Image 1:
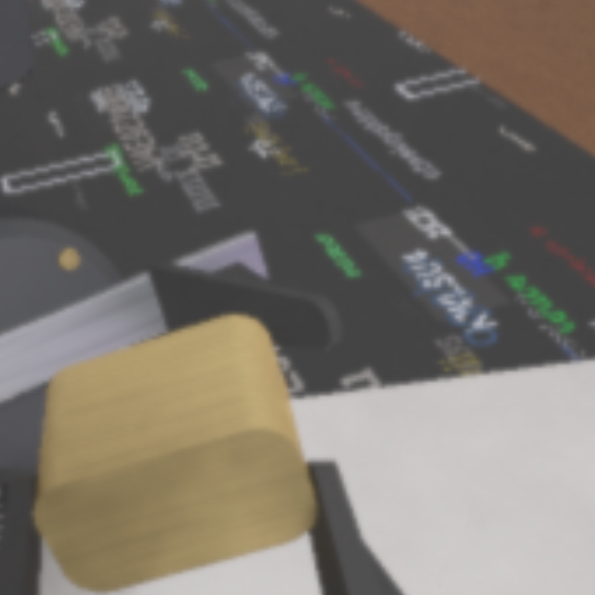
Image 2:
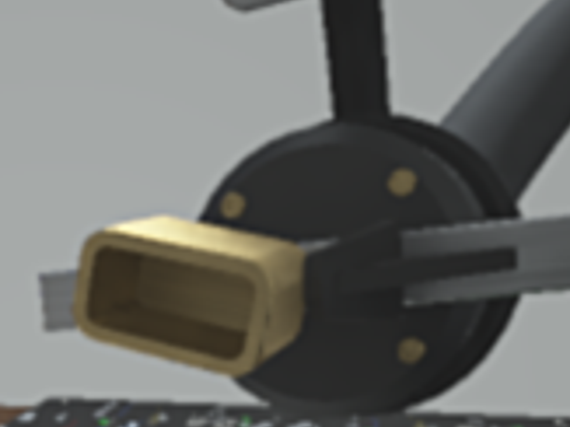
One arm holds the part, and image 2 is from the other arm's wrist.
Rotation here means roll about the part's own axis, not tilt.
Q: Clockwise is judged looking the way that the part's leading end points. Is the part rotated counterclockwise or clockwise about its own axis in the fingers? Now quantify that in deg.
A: 18 deg counterclockwise
